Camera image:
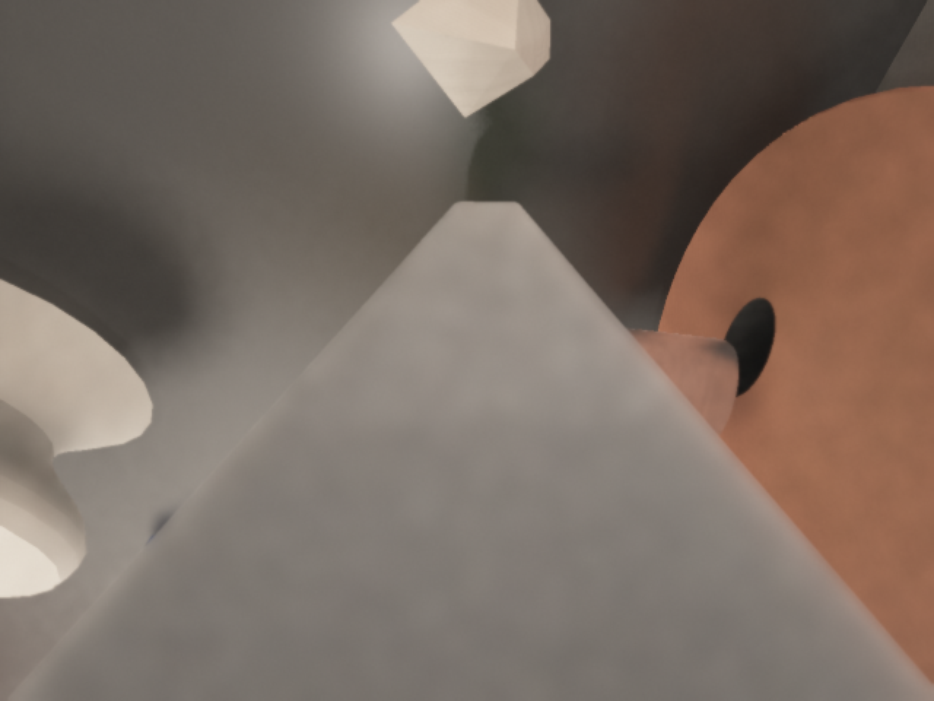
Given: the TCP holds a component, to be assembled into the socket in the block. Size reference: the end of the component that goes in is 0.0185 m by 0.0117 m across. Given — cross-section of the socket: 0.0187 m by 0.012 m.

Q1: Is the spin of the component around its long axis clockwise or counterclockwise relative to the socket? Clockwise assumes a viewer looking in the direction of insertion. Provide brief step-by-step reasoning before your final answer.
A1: Across its tip, its midline runs from (698, 442) to (730, 344)
Matched to the socket, that would run from (690, 427) to (741, 358)
So it's rolled about 25° counterclockwise
=> Counterclockwise
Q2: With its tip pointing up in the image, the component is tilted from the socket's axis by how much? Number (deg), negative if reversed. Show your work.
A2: Tip at (713, 395)
10 mm back along its center line: (652, 388)
If it were straight, that would be at (650, 392)
The difference has a component of 4.6 px up in the image
At about 6.28 px/mm, that's 4.6 / 6.28 = 0.7 mm
Its back end leans asin(0.7 / 10) = 4° that way, so its tip points down in the image
=> -4
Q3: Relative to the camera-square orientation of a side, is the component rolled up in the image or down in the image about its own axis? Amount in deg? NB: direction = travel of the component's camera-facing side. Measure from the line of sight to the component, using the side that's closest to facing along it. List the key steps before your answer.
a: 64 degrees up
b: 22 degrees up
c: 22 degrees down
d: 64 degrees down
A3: Across its tip, its midline runs from (698, 442) to (730, 344)
Square to the camera, that would run from (708, 449) to (718, 341)
So it's rolled about 22° down in the image
=> c
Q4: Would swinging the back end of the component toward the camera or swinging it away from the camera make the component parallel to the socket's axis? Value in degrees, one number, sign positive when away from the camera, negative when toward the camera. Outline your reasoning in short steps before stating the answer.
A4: If it were straight, the component would be seen about 64° from end-on
It's seen about 61° from end-on
Its back end leans 64 - 61 = 3° toward the camera, so its tip points away from the camera
=> 3
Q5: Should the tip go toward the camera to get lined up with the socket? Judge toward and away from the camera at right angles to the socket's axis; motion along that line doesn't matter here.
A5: Yes
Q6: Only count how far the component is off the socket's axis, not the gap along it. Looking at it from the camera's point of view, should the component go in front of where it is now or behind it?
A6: front
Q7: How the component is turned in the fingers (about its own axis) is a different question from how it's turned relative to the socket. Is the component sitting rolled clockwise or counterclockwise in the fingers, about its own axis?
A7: Counterclockwise
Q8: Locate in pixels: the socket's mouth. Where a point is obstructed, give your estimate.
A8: (743, 349)
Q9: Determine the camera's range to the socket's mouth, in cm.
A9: 8.7 cm
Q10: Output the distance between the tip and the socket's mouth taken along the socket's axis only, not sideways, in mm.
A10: 3.9 mm
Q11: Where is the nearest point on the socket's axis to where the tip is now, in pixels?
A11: (718, 348)
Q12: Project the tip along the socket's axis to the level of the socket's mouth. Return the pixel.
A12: (738, 396)
